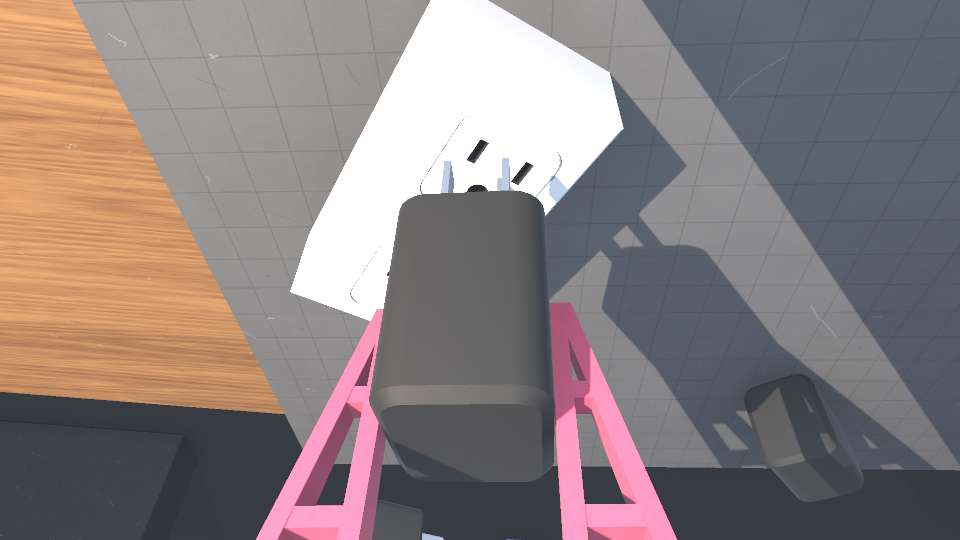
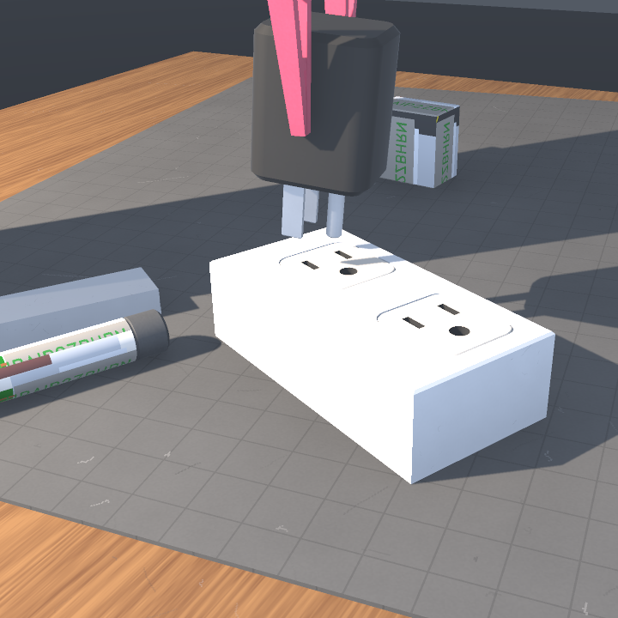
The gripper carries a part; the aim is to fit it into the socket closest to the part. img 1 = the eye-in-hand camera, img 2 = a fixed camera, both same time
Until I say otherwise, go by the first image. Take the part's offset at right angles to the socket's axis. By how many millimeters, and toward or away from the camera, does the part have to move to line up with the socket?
6 mm away from the camera.
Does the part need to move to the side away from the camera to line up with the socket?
Yes
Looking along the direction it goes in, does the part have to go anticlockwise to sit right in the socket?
No
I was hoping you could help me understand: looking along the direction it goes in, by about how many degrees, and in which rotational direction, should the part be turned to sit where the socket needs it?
35° clockwise
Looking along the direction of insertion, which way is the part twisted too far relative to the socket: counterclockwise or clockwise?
counterclockwise
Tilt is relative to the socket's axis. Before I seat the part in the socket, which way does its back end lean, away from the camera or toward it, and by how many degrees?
Away from the camera, by 5 degrees.
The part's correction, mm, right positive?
2 mm
